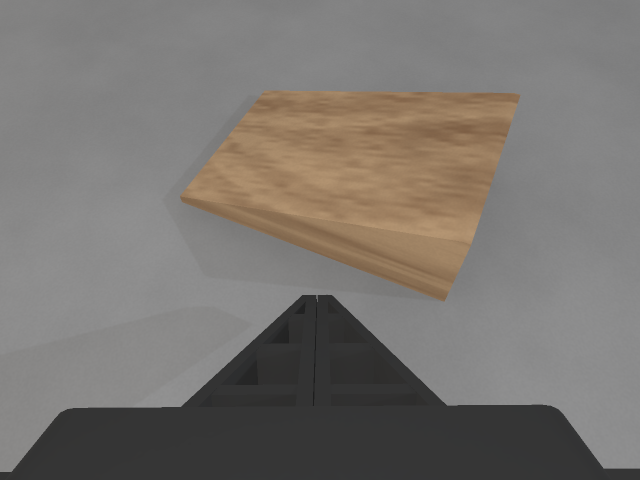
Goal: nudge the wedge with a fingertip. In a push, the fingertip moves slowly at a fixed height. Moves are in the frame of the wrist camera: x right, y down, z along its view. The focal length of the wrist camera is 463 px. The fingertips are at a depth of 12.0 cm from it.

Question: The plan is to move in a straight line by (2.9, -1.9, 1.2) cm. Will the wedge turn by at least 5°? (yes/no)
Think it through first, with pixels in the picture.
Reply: The push goes from (317, 306) to (417, 234).
In the picture, it goes mostly right.
The center of mass is at (376, 173). Projected to the push's height, it's at (377, 169).
The push's line passes below the center of mass.
Pushing right, below the center of mass, turns it counterclockwise.
Answer: yes
